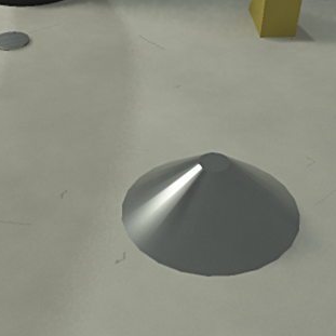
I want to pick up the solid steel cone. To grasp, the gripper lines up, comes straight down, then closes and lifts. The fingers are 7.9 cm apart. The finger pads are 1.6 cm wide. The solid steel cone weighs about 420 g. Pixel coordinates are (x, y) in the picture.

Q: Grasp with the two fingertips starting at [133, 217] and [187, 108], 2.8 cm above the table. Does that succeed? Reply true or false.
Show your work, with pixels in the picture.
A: Way in: clear.
Between the pads: nothing. They close 0.6 cm short of it.
Answer: false
